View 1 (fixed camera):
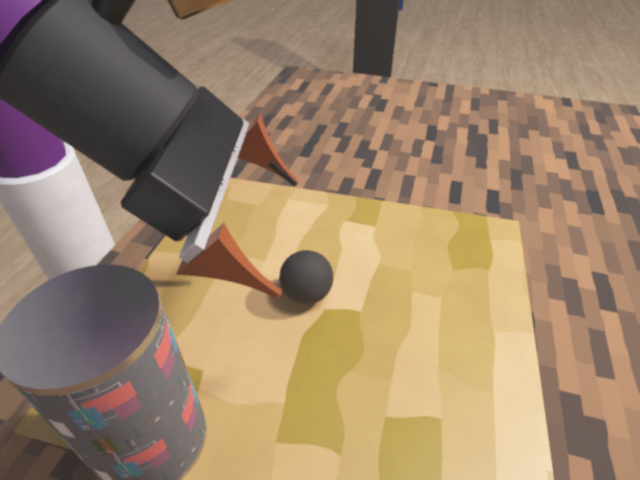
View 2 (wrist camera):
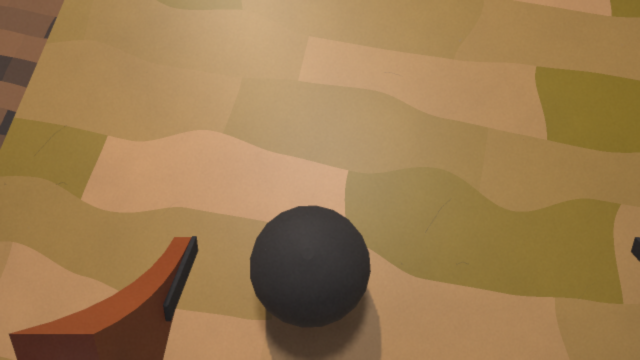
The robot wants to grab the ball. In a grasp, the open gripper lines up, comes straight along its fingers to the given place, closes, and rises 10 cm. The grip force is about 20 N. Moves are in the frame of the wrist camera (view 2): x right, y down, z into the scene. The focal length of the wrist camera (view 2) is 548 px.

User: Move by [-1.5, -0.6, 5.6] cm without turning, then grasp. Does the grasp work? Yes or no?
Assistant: No

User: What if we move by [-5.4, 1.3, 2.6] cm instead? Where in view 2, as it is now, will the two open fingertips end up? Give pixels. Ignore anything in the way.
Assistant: [25, 280] and [384, 281]

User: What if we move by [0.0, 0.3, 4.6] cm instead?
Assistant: [230, 235] and [548, 236]
